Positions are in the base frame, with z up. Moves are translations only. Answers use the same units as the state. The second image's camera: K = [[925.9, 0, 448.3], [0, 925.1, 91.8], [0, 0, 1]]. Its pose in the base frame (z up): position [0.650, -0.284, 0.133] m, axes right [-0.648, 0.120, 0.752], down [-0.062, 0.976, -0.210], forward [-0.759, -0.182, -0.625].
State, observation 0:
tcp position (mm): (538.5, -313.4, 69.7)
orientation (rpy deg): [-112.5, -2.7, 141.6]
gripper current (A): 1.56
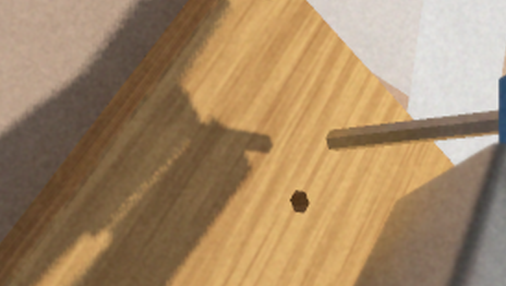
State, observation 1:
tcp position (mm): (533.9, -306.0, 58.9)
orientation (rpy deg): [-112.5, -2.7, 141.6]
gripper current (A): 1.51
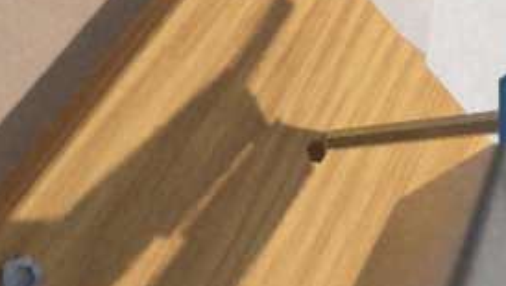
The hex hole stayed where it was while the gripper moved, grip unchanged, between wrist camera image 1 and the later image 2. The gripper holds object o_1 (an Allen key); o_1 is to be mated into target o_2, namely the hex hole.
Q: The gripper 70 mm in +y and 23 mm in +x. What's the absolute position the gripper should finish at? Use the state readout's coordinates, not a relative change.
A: (556.9, -236.0, 58.9)

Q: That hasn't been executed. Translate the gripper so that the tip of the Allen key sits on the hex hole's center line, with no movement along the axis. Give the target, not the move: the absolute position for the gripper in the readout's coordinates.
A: (536.4, -304.3, 58.9)
